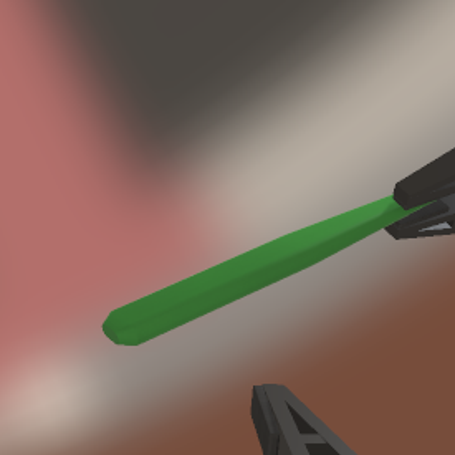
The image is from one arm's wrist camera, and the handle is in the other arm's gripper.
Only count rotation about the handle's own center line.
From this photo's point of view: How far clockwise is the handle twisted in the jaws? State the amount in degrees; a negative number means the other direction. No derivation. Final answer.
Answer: -18
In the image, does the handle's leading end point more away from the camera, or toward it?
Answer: toward
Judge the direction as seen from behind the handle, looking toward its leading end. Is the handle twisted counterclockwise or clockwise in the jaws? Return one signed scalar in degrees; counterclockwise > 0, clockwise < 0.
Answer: -18
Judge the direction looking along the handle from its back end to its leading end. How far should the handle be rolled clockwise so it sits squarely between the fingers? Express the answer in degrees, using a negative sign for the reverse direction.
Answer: -18
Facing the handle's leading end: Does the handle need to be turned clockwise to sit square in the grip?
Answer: yes
